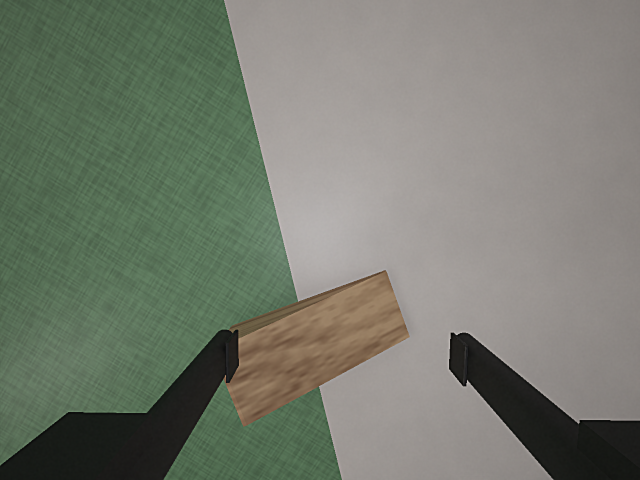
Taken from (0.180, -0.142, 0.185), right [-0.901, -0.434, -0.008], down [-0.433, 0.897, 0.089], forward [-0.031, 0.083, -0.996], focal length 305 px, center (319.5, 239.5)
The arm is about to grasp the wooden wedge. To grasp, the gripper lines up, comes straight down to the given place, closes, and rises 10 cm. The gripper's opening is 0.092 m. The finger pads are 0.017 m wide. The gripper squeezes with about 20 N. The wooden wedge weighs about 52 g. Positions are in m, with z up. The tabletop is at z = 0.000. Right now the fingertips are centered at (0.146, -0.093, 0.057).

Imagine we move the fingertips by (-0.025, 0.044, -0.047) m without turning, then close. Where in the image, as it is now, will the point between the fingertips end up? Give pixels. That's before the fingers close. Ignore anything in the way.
(344, 395)

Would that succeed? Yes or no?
No
